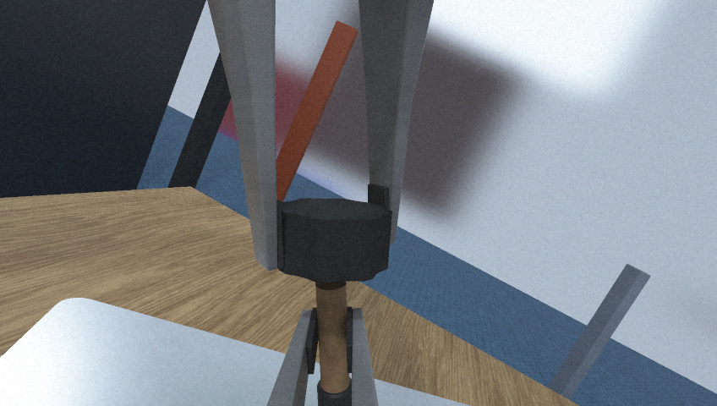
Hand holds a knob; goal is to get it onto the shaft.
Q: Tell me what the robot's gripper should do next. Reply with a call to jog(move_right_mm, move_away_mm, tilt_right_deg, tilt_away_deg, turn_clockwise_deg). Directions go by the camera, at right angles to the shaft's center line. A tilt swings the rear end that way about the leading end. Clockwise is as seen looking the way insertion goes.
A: jog(-0.5, 0.0, -5, -3, 0)
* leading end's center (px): [331, 262]
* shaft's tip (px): [330, 283]
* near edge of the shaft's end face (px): [331, 290]
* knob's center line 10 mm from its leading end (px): [333, 224]
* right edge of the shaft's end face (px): [346, 282]
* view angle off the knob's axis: 71°
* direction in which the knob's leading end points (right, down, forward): [-0.06, 0.98, 0.17]
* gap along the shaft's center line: 5.6 mm
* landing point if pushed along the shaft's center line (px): [332, 283]
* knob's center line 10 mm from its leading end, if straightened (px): [330, 224]
